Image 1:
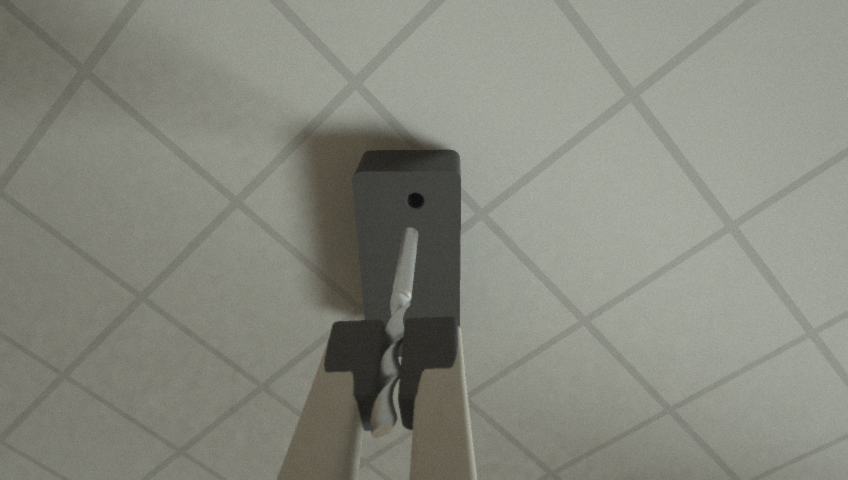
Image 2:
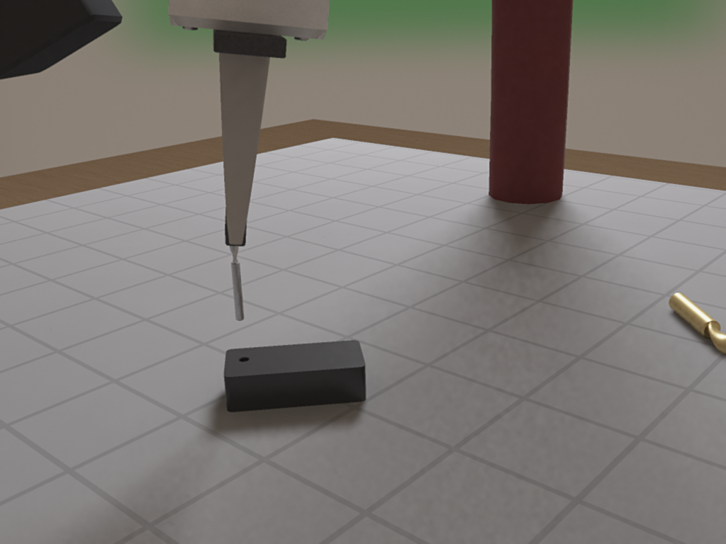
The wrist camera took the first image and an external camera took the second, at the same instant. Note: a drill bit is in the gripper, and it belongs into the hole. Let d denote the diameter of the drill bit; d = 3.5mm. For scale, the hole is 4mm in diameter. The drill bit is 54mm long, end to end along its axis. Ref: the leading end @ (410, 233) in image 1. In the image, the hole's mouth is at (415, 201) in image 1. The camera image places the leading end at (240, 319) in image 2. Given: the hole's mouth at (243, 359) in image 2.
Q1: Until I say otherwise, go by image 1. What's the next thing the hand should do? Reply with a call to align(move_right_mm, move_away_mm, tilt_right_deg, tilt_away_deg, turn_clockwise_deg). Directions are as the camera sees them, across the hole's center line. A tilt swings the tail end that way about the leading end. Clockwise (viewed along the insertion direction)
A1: align(0.0, 0.1, 0, 0, 0)
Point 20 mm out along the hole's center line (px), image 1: (409, 239)
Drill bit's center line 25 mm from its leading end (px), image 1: (401, 299)
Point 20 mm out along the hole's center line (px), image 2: (240, 314)
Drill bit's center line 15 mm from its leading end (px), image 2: (237, 284)
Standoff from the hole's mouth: 17.7 mm
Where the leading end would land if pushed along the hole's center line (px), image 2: (243, 359)
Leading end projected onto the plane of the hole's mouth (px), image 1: (415, 200)
